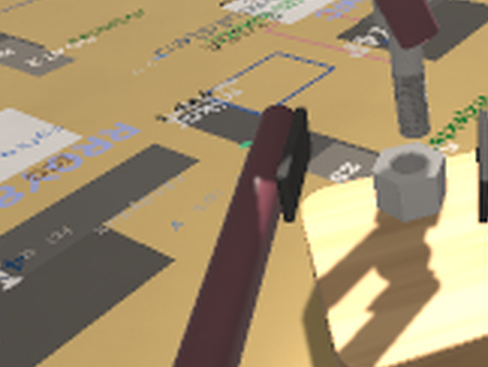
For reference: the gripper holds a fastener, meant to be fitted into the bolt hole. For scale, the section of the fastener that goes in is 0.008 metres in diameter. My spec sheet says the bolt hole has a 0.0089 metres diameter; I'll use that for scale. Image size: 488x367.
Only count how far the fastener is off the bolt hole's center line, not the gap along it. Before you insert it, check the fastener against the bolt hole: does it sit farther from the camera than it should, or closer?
Farther
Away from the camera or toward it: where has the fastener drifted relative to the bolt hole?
Away from it
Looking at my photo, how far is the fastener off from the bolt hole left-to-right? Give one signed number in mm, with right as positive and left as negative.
+2.4 mm
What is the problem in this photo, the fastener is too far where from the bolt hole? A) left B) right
B
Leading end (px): (415, 131)
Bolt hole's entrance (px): (408, 162)
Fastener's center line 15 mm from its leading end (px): (408, 78)
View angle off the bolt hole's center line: 55.3°
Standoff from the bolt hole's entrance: 7.3 mm
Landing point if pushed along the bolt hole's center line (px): (417, 155)
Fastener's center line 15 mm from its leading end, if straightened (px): (409, 78)
